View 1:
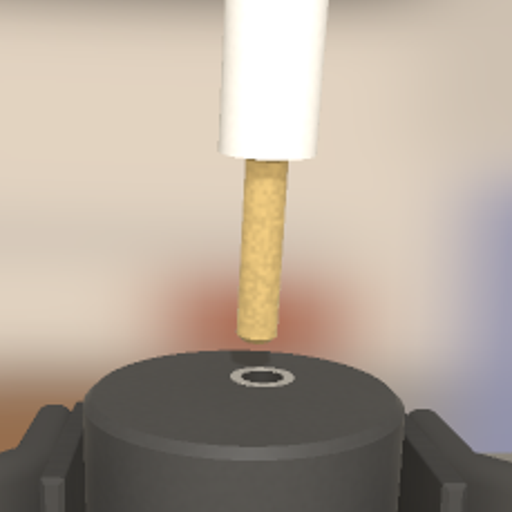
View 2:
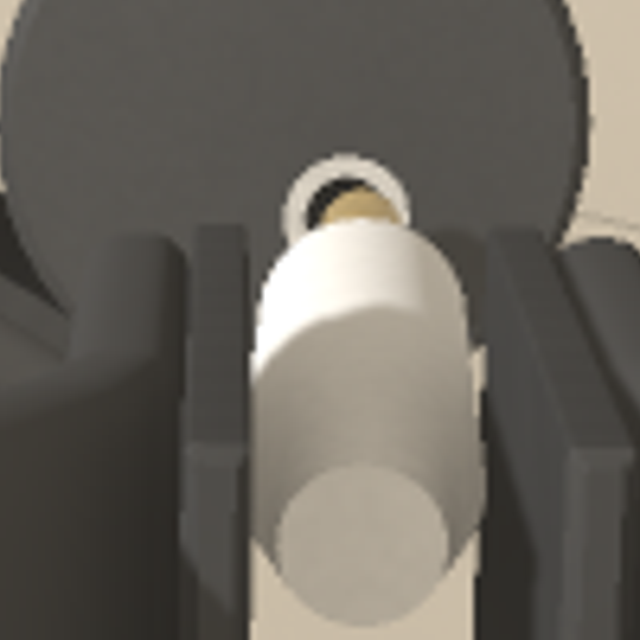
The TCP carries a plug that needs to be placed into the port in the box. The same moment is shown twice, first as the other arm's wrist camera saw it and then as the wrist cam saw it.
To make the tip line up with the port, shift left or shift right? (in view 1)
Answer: Right
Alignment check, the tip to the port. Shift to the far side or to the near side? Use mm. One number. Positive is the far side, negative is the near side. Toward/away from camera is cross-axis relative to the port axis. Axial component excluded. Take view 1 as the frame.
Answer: -0.3
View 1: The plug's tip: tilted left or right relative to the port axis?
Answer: Left
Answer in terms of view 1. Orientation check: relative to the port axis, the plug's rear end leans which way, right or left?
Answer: Right
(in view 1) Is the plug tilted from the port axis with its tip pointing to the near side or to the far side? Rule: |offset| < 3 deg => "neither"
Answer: neither
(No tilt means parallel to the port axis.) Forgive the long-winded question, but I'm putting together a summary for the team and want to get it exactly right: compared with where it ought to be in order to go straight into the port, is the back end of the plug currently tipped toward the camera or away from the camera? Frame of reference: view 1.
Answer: Toward
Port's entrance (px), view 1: (262, 376)
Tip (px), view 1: (256, 339)
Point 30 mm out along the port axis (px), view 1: (272, 58)
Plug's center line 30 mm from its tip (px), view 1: (275, 13)
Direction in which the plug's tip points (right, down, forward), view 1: [-0.03, 0.93, 0.37]
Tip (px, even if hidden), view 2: (362, 226)
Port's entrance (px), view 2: (346, 217)
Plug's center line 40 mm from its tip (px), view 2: (362, 470)
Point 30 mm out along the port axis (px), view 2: (373, 376)
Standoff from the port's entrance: 3.7 mm
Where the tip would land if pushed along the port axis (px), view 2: (359, 210)
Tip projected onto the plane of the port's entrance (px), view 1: (255, 375)
